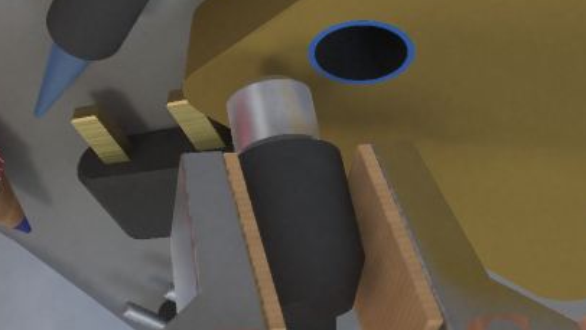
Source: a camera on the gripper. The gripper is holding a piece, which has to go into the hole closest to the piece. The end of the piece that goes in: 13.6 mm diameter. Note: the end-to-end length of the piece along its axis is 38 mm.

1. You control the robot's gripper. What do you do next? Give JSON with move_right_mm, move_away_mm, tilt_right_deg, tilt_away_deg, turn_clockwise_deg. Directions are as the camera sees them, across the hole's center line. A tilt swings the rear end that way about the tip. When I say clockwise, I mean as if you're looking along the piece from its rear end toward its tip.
{"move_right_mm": 14.5, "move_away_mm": -3.1, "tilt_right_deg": -13, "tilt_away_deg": -9, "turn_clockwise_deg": 0}

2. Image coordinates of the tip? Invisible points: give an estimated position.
(266, 89)

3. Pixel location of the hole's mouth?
(360, 53)

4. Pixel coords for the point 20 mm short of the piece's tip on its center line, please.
(288, 198)

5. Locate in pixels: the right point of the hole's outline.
(407, 54)

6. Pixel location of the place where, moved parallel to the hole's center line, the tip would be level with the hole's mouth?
(268, 63)

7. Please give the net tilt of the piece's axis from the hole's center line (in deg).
16
